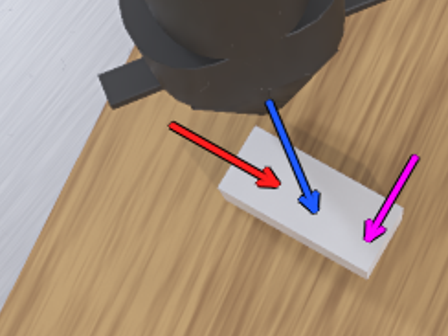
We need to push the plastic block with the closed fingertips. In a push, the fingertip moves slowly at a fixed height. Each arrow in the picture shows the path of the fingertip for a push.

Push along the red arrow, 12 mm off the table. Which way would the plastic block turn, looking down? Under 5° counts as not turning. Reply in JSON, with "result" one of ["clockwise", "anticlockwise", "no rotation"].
{"result": "no rotation"}
